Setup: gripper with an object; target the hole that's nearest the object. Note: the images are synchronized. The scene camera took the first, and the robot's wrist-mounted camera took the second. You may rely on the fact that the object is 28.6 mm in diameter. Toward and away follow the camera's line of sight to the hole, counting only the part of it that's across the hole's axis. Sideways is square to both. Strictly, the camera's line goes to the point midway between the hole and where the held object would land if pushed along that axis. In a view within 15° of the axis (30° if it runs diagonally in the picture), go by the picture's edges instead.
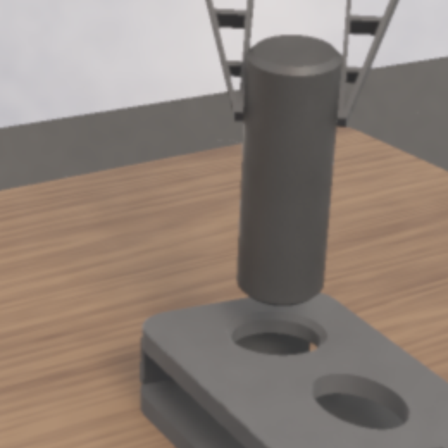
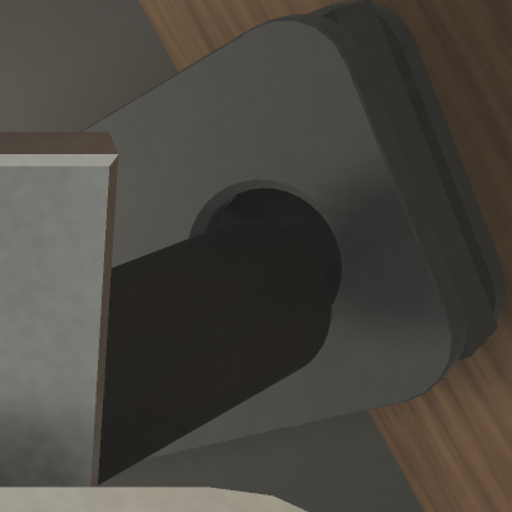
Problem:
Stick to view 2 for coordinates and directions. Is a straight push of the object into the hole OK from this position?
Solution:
Not yet. Swing the object's back end 5° down in the image and 5° towards the camera, pivoting on its leading end. Move the object 4.7 mm up in the image and 5.2 mm away from the camera. Then push it straight in.
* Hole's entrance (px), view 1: (276, 332)
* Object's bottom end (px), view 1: (279, 286)
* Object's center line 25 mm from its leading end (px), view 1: (284, 218)
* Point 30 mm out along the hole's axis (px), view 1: (282, 247)
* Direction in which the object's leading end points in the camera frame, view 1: [-0.01, 0.81, 0.58]
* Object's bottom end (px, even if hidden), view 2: (263, 296)
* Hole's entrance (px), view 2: (262, 267)
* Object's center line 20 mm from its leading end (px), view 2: (194, 329)
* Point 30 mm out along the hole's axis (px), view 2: (180, 317)
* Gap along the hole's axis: 13.5 mm
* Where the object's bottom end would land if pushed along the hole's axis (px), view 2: (297, 274)
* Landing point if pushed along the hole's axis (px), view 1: (277, 323)
